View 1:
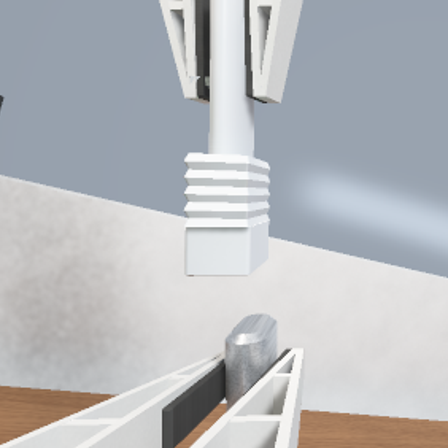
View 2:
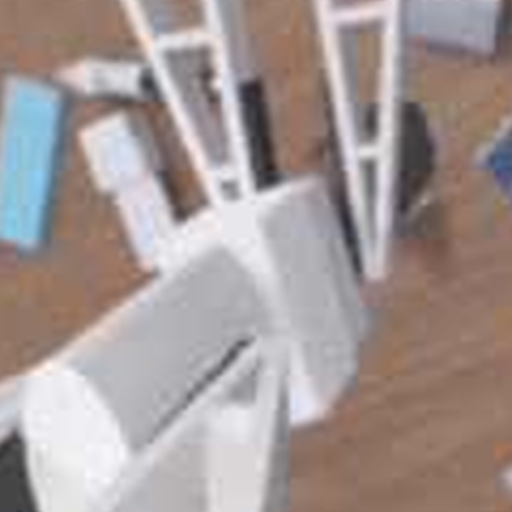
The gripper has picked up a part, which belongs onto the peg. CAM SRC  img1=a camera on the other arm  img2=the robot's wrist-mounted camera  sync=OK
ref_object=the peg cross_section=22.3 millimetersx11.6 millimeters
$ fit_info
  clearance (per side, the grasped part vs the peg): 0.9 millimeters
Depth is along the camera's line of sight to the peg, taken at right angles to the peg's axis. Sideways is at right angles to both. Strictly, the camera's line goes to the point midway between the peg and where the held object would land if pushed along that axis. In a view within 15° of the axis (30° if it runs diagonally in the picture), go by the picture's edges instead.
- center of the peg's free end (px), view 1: (252, 323)
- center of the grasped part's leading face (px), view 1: (231, 266)
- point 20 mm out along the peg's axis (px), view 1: (251, 254)
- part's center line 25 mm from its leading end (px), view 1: (232, 179)
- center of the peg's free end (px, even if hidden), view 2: (295, 251)
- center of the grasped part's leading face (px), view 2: (301, 266)
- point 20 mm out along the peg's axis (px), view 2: (263, 283)
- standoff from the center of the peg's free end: 16.7 mm
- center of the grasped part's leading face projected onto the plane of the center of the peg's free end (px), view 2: (324, 240)
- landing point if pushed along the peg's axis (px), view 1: (232, 324)

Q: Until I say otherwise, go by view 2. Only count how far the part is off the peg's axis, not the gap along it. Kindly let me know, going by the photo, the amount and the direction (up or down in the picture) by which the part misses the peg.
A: Up, 1.8 mm

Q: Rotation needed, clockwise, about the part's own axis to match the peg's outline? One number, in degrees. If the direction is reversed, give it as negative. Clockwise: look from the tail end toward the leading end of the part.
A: 1

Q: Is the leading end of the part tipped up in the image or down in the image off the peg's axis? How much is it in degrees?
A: up, 1°

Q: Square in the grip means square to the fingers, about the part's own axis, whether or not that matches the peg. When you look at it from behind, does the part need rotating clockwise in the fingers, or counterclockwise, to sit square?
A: clockwise
